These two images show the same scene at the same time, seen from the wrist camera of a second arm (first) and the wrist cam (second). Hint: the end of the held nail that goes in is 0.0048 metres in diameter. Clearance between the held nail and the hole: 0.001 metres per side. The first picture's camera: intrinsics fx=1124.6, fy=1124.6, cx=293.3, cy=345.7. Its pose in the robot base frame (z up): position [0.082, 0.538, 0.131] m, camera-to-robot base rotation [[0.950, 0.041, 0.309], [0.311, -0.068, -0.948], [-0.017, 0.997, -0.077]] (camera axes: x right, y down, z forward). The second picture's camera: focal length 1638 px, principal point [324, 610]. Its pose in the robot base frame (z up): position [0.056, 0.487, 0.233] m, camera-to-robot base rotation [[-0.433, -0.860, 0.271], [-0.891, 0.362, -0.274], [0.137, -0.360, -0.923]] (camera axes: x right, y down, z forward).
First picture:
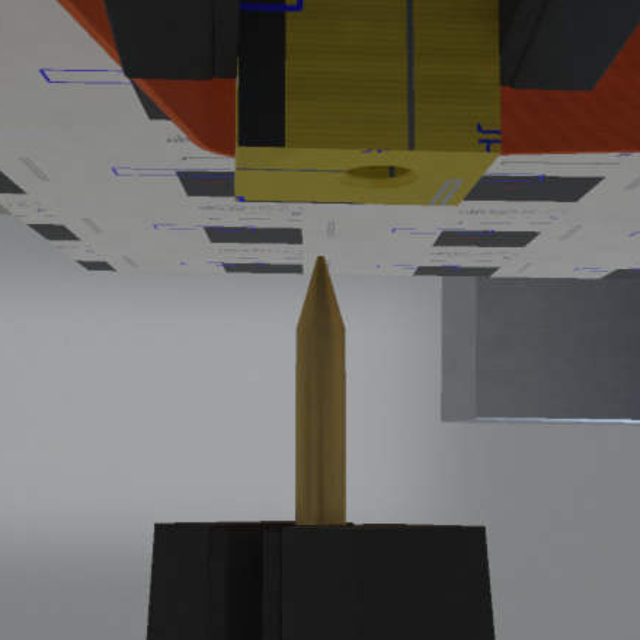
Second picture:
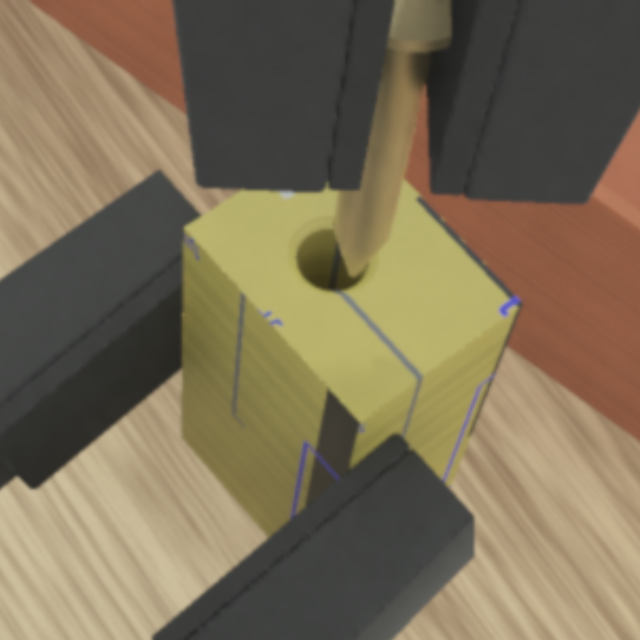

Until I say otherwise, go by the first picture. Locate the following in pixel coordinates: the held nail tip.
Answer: [320, 256]
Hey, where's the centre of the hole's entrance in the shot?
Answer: [377, 177]
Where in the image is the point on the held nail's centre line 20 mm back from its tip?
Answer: [320, 463]
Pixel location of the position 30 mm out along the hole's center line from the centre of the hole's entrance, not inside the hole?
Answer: [380, 471]
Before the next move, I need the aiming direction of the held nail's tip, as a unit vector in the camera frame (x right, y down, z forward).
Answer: [0.00, -0.99, 0.13]
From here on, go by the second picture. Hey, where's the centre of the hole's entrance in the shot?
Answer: [333, 255]
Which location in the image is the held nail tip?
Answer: [353, 273]
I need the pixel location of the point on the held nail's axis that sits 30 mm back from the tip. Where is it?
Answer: [399, 40]
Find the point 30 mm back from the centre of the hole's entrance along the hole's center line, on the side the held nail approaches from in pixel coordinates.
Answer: [370, 39]
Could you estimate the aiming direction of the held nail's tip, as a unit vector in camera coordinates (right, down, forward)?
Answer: [-0.09, 0.34, 0.94]
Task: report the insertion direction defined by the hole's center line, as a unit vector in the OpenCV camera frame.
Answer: [-0.09, 0.34, 0.94]
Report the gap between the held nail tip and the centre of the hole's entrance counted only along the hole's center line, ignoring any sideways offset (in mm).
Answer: 9.3 mm
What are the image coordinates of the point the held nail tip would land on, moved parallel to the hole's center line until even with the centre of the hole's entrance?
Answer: [342, 327]
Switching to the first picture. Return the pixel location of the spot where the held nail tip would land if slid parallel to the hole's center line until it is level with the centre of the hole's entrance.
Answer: [320, 164]
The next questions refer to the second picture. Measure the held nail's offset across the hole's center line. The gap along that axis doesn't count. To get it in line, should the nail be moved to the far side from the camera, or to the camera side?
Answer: To the far side from the camera, 7.3 mm.
